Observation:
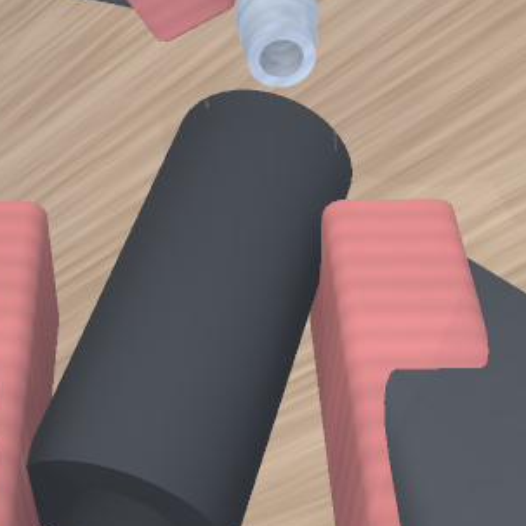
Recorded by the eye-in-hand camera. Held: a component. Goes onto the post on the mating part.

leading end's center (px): (264, 157)
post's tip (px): (281, 58)
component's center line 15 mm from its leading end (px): (188, 351)
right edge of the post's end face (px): (315, 54)
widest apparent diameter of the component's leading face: 180 px
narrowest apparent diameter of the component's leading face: 125 px
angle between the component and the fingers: 20°
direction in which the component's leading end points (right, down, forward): [0.31, -0.76, 0.57]

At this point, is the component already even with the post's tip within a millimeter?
no
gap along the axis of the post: 10.3 mm
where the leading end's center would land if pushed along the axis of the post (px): (255, 60)
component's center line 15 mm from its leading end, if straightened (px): (282, 342)
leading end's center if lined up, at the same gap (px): (293, 155)

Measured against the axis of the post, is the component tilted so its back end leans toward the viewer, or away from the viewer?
away

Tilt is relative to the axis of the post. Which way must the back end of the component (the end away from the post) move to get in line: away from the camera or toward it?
Toward it

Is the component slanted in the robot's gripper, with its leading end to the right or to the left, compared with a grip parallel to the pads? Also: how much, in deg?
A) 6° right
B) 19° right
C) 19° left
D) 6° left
B

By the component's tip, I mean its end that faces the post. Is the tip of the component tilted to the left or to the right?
The tip is tilted to the right.
